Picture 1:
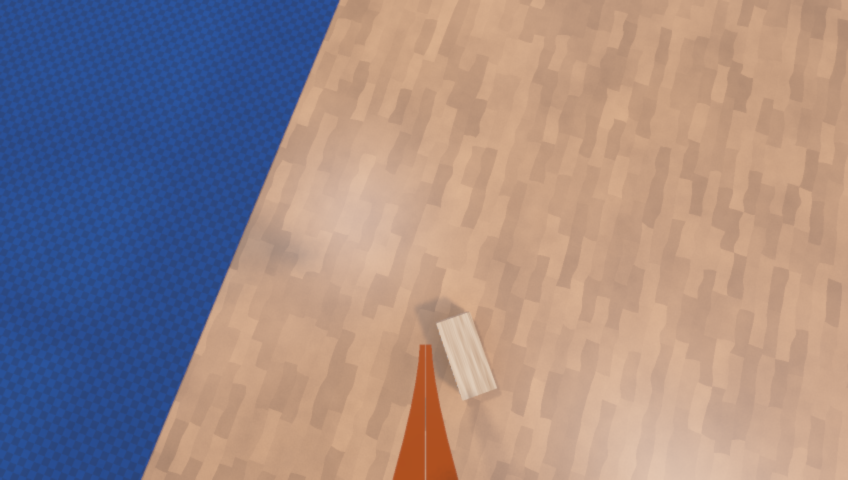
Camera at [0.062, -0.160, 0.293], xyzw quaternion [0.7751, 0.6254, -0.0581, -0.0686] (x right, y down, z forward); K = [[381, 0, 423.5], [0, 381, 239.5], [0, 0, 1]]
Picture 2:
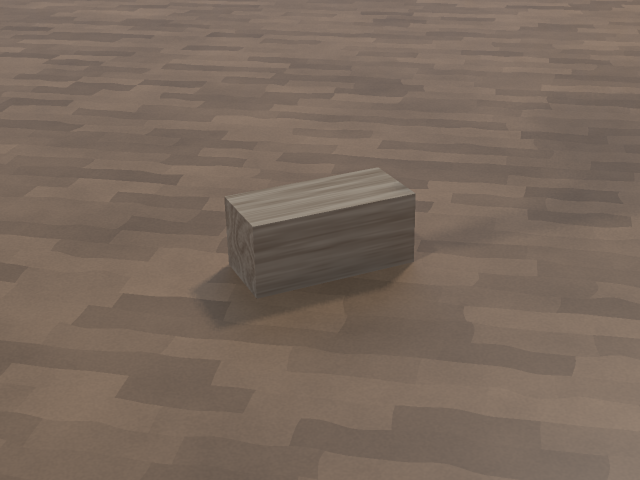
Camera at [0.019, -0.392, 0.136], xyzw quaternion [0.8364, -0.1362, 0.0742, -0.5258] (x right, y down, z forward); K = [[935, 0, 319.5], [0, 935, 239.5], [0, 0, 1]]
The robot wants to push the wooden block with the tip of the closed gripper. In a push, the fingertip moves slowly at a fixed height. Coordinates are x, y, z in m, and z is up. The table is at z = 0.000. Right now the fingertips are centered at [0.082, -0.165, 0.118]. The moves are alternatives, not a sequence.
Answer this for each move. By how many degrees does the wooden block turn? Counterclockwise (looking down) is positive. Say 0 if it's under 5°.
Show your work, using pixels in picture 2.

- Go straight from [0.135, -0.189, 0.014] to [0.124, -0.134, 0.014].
Center of mass: [320, 229]
Path: [504, 274] to [392, 205]
Looking along the push, its line passes 0.027 m right of the center of mass.
Pushing on the right turns it counterclockwise.
Answer: 28

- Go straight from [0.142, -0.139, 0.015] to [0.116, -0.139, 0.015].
Center of mass: [320, 229]
Path: [450, 198] to [374, 210]
Looking along the push, its line passes 0.001 m right of the center of mass.
That leaves almost no lever to turn it.
Answer: 0

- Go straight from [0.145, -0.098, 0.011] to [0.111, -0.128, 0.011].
Center of mass: [320, 229]
Path: [409, 167] to [349, 211]
The line of the push goes through the center of mass.
The fingertip meets that side 55° from head-on, so it slides along it, and the force ends up left of the center of mass.
That turns it clockwise.
Answer: -12

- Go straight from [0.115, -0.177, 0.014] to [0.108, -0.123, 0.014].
Center of mass: [320, 229]
Path: [419, 268] to [335, 199]
Looking along the push, its line passes 0.013 m right of the center of mass.
Pushing on the right turns it counterclockwise.
Answer: 53

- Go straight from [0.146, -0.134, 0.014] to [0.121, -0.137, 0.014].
Center of mass: [320, 229]
Path: [455, 195] to [387, 209]
The line of the push goes through the center of mass.
That leaves almost no lever to turn it.
Answer: 0

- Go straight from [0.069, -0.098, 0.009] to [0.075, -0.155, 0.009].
Center of mass: [320, 229]
Path: [203, 200] to [264, 269]
Looking along the push, its line passes 0.024 m right of the center of mass.
Pushing on the right turns it counterclockwise.
Answer: 52
